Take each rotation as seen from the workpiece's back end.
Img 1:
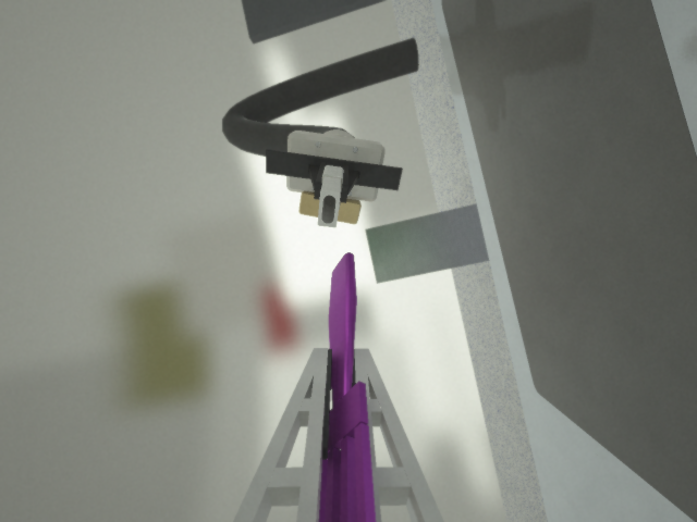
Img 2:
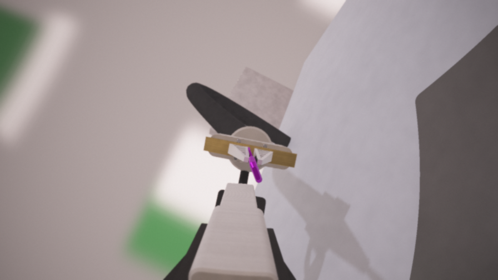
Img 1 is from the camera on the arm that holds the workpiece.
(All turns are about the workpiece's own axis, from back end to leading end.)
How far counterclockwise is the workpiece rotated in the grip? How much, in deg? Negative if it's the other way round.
-31.9
